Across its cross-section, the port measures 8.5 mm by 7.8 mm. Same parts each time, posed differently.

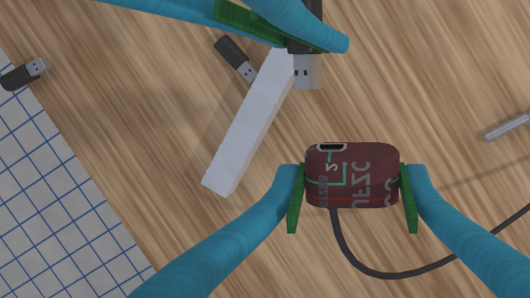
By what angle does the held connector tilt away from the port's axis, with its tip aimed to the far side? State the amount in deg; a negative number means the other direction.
-6.0
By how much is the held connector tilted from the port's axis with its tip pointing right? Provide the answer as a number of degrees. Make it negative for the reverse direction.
+0.8
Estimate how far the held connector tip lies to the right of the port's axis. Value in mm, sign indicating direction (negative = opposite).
-8
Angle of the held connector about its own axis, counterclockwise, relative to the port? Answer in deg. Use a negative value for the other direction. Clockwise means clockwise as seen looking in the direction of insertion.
-24.9
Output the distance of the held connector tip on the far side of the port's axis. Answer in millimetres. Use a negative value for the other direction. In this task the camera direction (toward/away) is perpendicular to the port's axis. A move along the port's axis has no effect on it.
+2
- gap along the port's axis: 21 mm

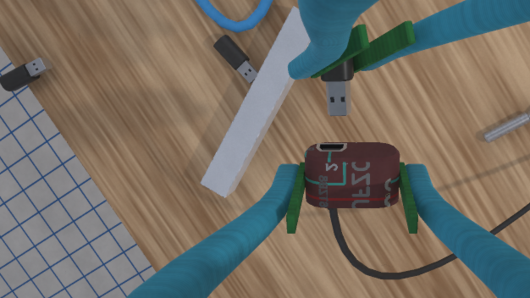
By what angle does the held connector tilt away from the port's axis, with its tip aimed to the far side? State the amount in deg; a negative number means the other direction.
+1.2
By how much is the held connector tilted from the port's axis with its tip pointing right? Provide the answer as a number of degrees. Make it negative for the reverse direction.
+2.6
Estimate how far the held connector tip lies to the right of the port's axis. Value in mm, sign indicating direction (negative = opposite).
+3
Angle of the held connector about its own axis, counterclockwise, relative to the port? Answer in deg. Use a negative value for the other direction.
-3.6
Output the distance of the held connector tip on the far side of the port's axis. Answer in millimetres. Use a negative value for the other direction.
-1
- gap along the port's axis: 12 mm

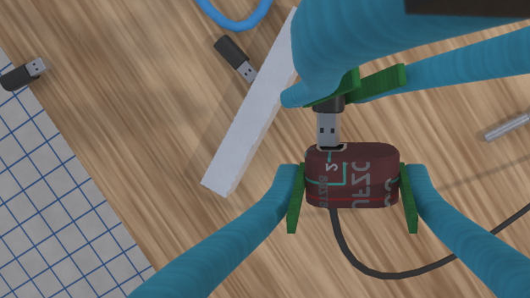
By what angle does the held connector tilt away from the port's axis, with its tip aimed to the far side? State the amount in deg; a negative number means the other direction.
-0.1
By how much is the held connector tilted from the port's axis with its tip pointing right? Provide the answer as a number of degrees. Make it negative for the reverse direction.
-1.9
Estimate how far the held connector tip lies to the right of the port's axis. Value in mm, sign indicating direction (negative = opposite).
-1
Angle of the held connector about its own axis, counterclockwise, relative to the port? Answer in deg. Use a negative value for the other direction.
-2.7
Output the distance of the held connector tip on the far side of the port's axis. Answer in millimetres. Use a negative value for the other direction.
-2
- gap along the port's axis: 2 mm

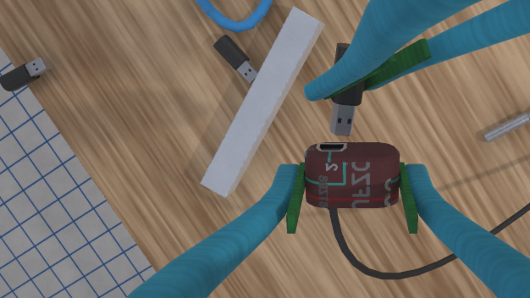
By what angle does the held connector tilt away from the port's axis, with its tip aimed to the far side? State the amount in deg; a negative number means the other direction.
+4.4
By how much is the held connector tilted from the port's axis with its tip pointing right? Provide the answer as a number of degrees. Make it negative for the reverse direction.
-8.0
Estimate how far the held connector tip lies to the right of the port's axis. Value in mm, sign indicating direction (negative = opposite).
+3
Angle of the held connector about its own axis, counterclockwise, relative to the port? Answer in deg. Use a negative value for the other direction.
+10.0
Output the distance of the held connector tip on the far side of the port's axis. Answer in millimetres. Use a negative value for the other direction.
+7
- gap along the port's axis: 3 mm

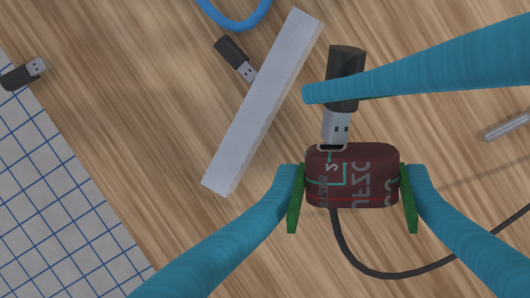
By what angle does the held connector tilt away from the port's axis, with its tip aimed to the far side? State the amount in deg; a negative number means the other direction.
+5.6
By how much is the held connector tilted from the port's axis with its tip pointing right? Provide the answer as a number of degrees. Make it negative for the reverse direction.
-8.1
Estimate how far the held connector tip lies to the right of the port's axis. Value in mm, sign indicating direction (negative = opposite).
+1
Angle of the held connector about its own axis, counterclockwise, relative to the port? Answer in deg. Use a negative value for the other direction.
+25.2
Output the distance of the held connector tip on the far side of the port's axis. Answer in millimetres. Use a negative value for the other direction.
-5
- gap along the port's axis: 4 mm
